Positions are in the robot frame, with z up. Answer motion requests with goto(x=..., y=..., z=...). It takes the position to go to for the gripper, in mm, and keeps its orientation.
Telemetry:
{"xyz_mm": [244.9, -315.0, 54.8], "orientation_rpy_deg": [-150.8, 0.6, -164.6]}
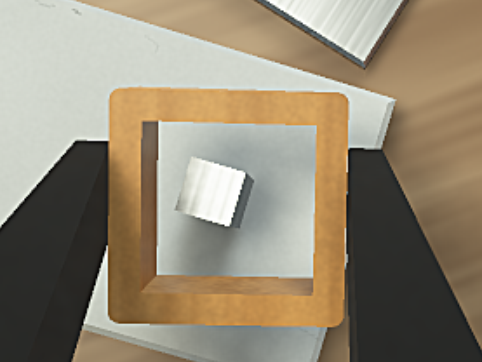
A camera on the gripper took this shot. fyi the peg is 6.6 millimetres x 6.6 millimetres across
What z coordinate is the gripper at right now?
54.8 mm

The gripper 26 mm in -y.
goto(x=244.9, y=-341.0, z=54.8)
